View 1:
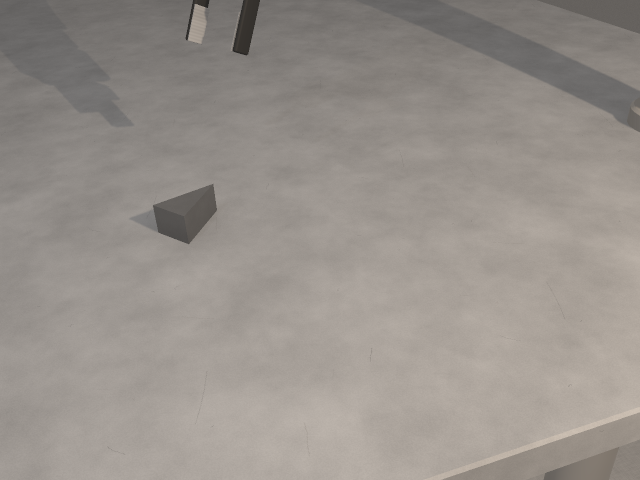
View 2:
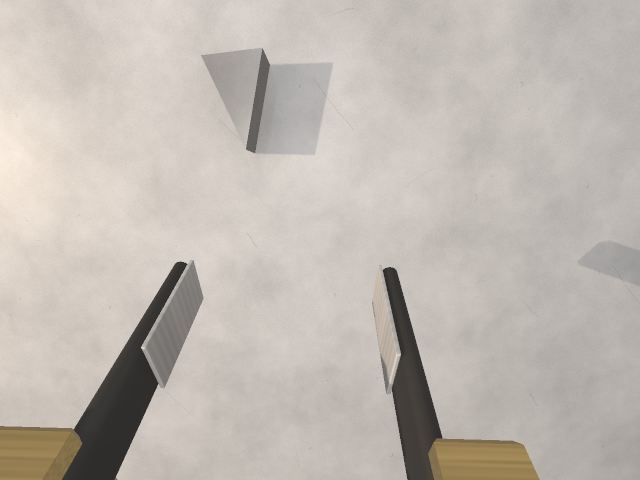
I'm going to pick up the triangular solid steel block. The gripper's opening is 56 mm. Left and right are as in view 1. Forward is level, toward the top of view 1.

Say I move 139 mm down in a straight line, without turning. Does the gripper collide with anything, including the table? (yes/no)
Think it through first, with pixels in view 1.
Path of the gripper's tip: (215, 47) to (233, 189)
Height above the table: 128 mm to -12 mm
After 124 mm, a finger hits the table at (218, 168).
Answer: yes
